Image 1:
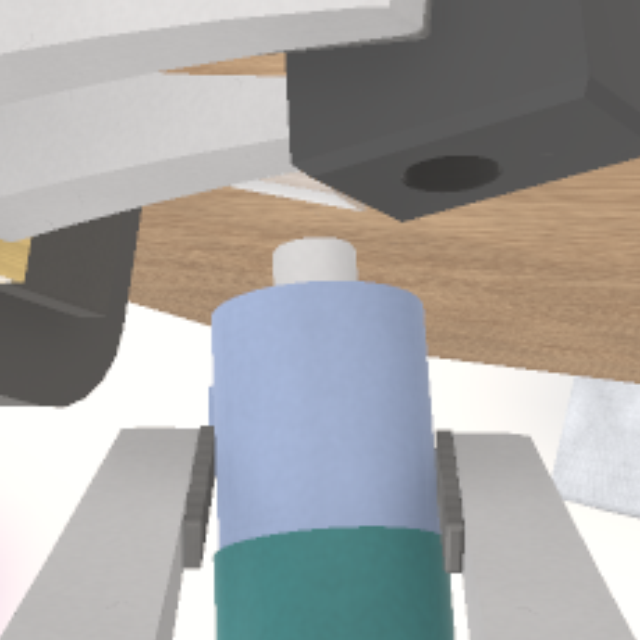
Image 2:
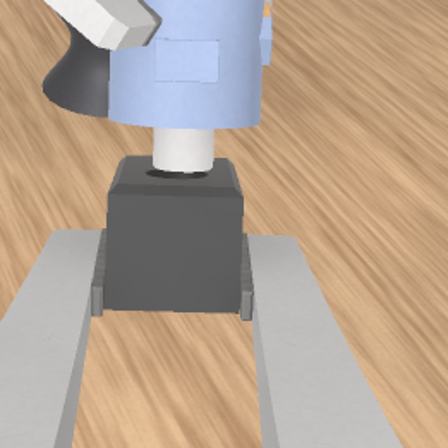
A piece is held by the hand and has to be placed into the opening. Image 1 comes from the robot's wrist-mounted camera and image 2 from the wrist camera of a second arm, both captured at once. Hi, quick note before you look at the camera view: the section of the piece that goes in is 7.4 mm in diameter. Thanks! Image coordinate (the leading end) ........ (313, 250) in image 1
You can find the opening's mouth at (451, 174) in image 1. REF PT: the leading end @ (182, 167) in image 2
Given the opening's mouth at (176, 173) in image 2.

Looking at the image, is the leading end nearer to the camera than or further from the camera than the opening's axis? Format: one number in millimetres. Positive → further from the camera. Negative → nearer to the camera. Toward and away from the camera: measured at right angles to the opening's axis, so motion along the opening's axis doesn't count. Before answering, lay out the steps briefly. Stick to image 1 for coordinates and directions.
Image 1: leading end at (313, 250), opening at (451, 174)
Image 2: leading end at (182, 167), opening at (176, 173)
Let g be the gap along the axis, d the offset away from image 1's camera, and s the offset to the right in image 1
s ≈ -12.4 mm
In image 1 it looks 5.7 mm out along the axis: 0.93 g + 0.36 d + 0.02 s = 5.7
In image 2 it looks 0.7 mm across the axis (right is positive): 0.86 d + 0.5 s = 0.7
Solving: g = 3.3 mm, d = 8.0 mm
So: 8.0
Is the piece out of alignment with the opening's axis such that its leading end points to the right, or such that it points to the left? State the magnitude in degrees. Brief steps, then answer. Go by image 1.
Leading end at (313, 250)
30 mm back along its center line: (333, 594)
If it were straight, that would be at (333, 594)
The difference has a component of 0.0 px to the left
At about 12.14 px/mm, that's 0.0 / 12.14 = 0.0 mm
Its rear end leans asin(0.0 / 30) = 0° that way
So: 0°
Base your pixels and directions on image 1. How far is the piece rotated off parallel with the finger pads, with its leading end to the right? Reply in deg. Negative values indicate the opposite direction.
-4
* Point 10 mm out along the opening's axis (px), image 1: (461, 286)
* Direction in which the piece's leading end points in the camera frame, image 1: [-0.07, -0.92, 0.38]
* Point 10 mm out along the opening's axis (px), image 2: (179, 100)
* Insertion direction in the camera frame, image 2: [-0.03, 1.00, 0.06]
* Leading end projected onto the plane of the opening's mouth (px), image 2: (182, 193)
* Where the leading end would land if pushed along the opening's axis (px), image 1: (312, 217)
